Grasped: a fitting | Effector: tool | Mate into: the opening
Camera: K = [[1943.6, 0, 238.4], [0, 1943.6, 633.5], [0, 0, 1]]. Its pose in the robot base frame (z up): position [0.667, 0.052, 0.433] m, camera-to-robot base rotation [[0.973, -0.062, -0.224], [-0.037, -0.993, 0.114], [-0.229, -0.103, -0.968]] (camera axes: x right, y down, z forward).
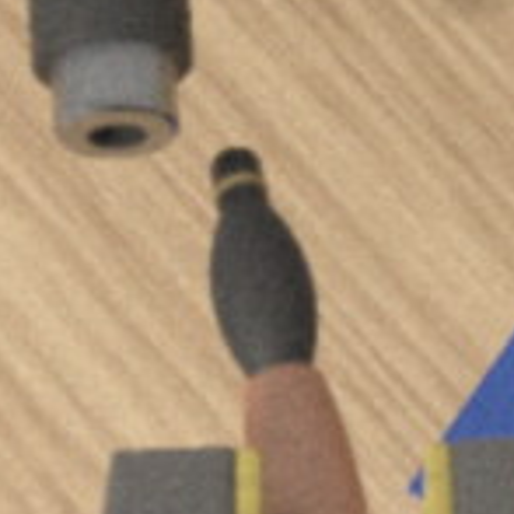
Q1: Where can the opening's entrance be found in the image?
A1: (117, 136)

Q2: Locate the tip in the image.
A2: (234, 162)

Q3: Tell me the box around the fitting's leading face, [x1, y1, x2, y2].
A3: [211, 146, 257, 177]

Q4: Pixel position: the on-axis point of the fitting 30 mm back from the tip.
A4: (304, 478)

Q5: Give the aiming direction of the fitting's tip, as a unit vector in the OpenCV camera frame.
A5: [-0.17, -0.88, 0.43]

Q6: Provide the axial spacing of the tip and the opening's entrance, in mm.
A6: 2 mm

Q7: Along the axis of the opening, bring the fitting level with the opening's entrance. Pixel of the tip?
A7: (232, 135)

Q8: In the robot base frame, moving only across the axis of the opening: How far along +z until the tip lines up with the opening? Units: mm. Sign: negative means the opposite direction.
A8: 3

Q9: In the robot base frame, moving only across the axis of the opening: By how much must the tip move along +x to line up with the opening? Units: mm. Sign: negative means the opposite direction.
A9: -9

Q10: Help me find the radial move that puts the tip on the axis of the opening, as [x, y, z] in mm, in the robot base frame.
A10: [-8.7, -0.2, 3.4]

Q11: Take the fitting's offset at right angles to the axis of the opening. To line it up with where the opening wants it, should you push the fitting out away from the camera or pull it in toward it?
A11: Pull in

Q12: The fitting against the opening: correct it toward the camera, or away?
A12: toward the camera

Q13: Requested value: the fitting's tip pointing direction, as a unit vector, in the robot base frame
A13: [-0.21, 0.93, -0.29]

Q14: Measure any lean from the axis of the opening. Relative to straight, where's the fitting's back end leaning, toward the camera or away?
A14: It's leaning toward the camera.

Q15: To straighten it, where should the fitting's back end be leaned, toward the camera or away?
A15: It should be leaned away from the camera.

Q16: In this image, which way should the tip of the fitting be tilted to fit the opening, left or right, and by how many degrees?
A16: Right, 6 degrees

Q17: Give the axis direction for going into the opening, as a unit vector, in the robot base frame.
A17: [-0.04, 1.00, -0.03]
